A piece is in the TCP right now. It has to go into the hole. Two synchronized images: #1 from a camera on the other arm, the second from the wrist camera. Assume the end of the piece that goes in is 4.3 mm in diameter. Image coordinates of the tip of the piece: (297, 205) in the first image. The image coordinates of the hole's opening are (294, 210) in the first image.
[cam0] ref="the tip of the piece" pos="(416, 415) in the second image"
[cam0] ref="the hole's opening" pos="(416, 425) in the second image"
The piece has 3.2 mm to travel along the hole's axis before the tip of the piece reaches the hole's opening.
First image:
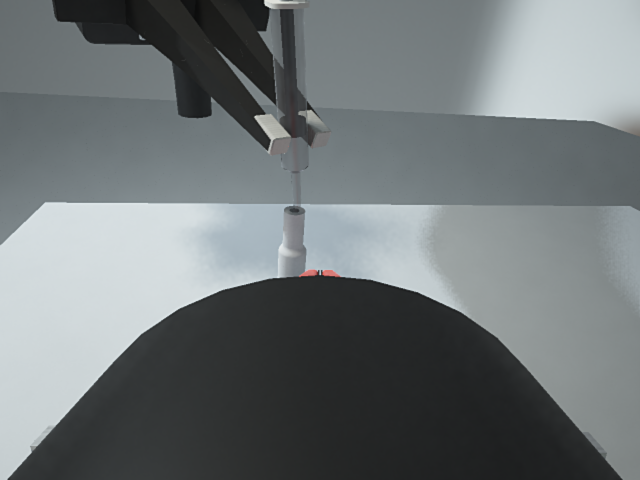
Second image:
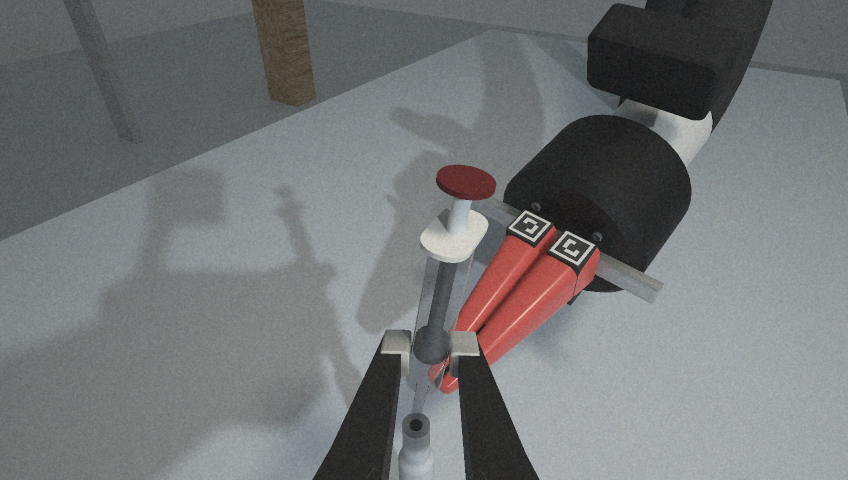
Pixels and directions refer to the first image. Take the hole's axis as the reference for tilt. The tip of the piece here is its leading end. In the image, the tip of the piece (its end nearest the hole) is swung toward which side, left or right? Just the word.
right
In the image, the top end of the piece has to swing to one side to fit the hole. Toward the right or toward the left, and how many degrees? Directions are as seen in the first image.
Toward the right, 5°
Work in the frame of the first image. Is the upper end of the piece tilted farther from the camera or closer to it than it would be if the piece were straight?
closer
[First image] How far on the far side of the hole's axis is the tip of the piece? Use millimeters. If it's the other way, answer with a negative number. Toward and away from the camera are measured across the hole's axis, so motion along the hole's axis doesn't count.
-2
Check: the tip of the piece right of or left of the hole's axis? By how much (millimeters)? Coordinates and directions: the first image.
1 mm right
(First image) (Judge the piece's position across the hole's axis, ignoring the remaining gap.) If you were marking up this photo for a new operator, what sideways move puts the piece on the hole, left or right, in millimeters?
Left, 1 mm
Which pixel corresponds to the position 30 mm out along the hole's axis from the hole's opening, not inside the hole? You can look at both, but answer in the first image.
(297, 148)
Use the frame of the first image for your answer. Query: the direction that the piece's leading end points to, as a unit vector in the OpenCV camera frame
[0.01, 0.81, 0.58]
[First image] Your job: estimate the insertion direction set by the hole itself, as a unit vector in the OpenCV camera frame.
[-0.08, 0.86, 0.50]
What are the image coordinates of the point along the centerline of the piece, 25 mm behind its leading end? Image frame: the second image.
(425, 370)
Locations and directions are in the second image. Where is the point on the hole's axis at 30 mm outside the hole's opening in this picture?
(415, 371)
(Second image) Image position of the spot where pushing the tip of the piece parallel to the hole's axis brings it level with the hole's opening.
(416, 420)
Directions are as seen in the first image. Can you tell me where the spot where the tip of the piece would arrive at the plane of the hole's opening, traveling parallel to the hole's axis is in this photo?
(297, 211)
